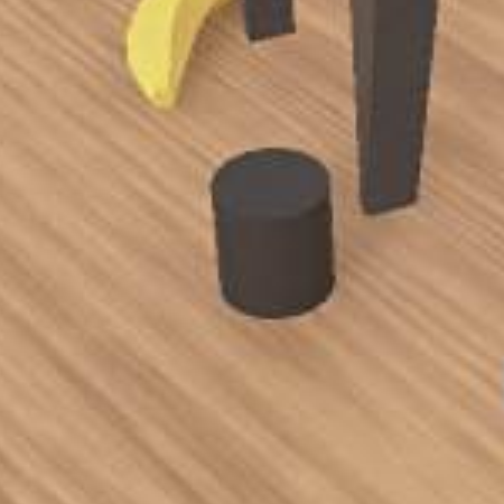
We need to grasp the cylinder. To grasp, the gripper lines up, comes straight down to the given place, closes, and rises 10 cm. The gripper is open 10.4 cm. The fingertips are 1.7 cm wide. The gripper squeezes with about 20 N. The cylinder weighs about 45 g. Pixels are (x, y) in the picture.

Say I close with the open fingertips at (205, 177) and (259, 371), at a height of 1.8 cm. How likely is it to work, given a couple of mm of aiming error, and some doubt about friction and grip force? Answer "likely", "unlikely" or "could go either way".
could go either way
